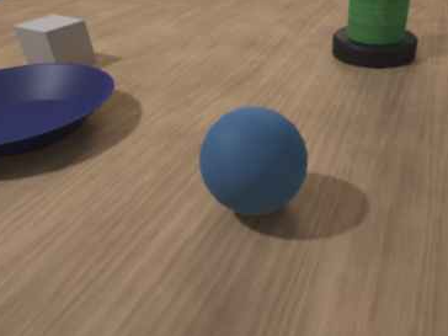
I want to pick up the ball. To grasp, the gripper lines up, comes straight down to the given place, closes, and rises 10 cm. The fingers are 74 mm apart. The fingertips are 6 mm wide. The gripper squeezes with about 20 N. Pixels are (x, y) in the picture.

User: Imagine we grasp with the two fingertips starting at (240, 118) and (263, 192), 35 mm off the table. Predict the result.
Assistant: It's held firmly, and lifts cleanly.
